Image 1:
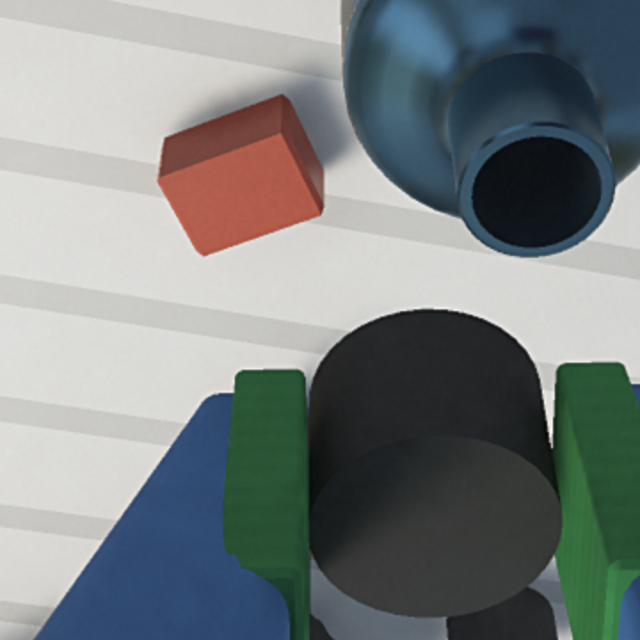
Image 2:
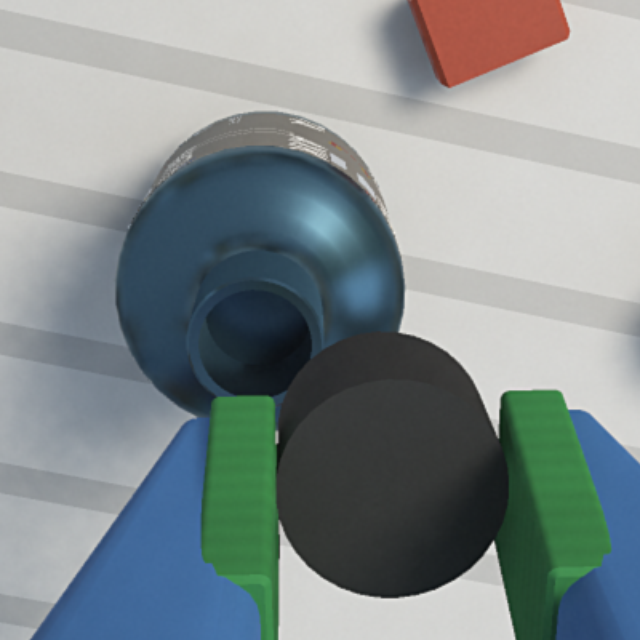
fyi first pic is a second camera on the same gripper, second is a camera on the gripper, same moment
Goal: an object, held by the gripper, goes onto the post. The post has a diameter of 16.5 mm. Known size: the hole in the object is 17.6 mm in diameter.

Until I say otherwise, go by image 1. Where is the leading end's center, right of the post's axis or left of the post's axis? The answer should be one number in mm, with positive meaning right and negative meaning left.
-13.2

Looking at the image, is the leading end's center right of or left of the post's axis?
left

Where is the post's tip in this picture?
[536, 193]

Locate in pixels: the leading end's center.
[425, 399]

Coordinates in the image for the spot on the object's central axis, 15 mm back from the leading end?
[434, 519]

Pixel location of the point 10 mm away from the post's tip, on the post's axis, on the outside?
[547, 247]

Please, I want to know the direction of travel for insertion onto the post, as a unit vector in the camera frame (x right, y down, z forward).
[-0.03, -0.65, 0.76]

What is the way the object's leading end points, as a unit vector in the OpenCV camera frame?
[-0.03, -0.65, 0.76]

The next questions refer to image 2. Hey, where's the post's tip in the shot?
[255, 345]

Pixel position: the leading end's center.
[381, 431]

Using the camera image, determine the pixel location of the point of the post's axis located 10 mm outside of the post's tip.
[252, 369]

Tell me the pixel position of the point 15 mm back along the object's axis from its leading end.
[391, 486]

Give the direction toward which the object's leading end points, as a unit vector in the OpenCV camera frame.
[-0.03, -0.33, 0.94]

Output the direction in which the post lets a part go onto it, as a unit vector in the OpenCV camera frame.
[-0.02, -0.34, 0.94]

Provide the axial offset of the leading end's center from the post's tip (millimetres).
33.0 mm

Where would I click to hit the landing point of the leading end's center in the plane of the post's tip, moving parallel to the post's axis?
[366, 341]

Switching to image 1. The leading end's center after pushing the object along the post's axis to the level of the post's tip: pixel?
[408, 197]
